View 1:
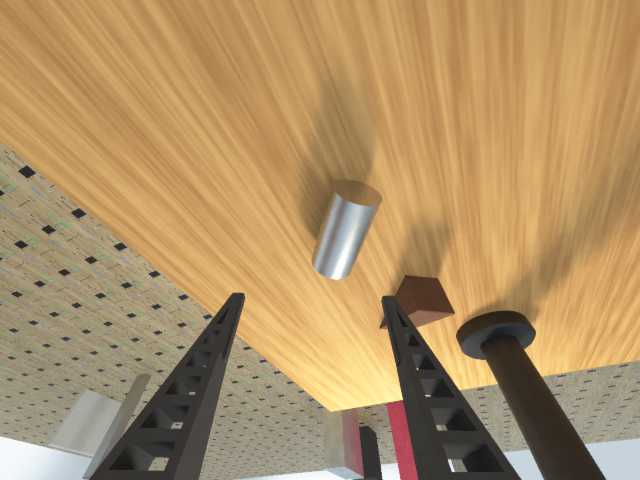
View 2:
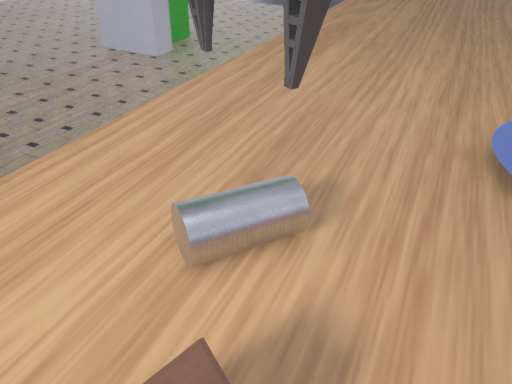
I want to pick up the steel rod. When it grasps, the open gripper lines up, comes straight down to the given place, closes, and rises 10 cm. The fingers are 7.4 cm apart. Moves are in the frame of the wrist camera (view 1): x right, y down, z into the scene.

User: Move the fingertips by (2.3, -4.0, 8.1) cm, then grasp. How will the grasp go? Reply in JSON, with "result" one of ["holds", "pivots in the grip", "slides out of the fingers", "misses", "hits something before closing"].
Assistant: {"result": "holds"}
